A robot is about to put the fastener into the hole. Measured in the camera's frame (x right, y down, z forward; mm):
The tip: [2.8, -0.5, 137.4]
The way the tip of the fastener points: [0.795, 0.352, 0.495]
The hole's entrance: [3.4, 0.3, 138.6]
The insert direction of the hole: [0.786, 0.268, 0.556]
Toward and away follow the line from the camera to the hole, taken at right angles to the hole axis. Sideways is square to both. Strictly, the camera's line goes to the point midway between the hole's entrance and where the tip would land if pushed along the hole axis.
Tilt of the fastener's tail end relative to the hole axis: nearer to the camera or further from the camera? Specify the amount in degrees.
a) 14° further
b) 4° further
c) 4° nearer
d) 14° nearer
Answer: b

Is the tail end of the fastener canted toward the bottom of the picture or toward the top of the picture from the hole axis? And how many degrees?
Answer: 4° up

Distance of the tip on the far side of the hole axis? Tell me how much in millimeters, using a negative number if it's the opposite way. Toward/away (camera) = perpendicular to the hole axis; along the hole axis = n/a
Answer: -0.6

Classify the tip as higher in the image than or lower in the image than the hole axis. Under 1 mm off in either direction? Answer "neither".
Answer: neither
